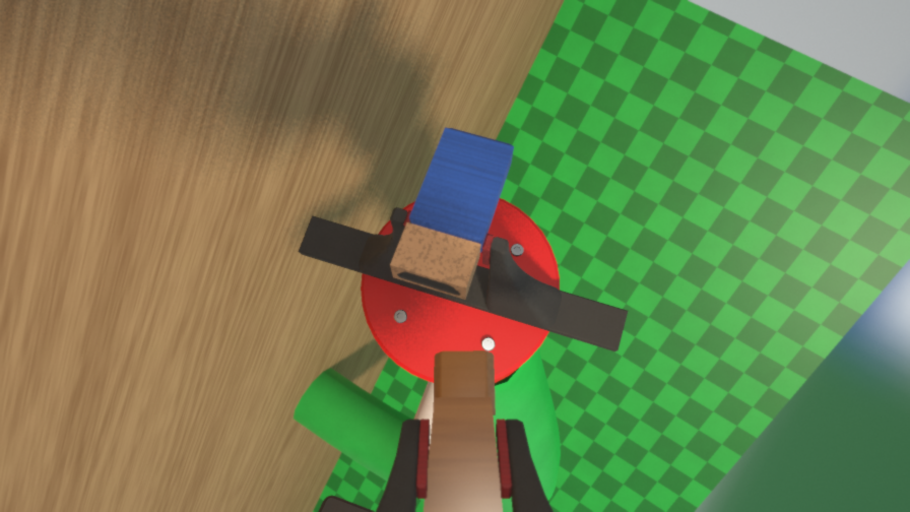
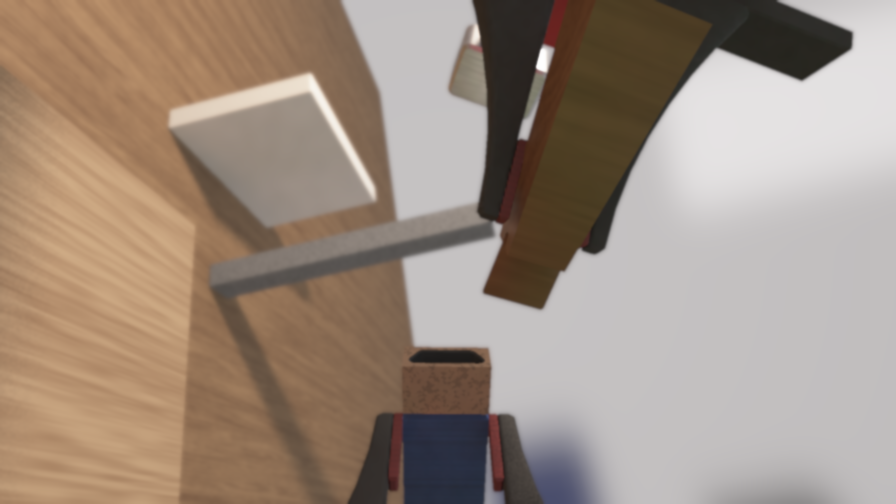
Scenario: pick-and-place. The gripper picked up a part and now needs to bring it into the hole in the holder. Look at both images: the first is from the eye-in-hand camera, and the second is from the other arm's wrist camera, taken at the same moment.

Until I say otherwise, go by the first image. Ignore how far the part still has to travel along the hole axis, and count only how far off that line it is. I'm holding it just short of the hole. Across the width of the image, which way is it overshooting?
To the right.
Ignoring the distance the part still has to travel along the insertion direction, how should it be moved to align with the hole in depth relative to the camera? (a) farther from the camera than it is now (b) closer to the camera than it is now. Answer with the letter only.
a
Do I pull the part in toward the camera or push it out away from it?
Push it out away from the camera, 1.8 mm.
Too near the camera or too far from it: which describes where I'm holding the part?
Too near the camera.
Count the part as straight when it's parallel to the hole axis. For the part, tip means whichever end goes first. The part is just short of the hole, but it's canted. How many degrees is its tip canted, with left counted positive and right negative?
+18°
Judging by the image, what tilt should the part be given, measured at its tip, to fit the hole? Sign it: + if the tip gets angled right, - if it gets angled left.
18°
